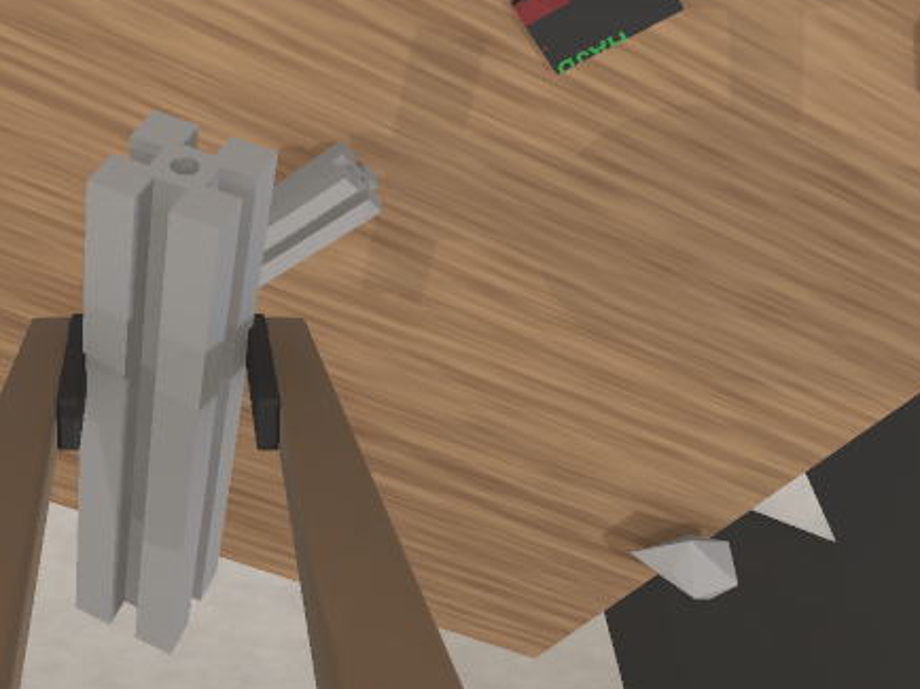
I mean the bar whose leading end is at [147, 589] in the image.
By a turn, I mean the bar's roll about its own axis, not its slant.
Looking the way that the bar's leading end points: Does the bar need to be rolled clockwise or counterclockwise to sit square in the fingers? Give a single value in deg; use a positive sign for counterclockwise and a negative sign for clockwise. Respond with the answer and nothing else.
27
